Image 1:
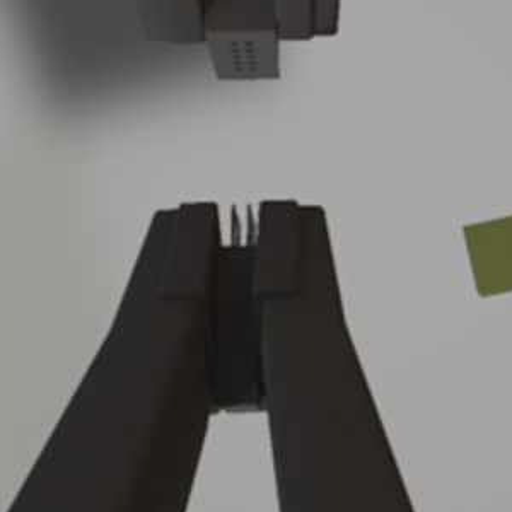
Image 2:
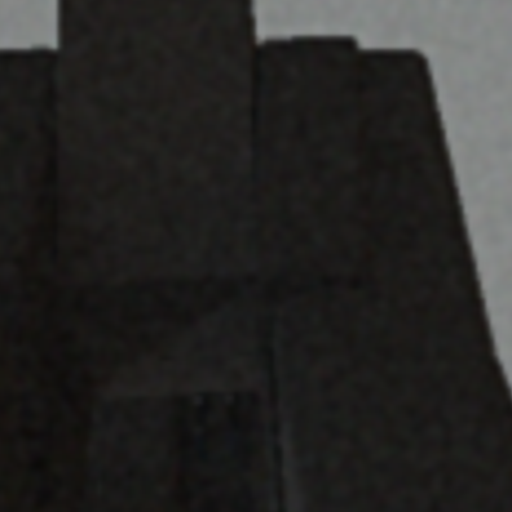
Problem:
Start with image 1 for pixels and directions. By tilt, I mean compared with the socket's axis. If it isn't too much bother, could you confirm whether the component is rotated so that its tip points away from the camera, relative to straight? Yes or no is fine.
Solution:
Yes
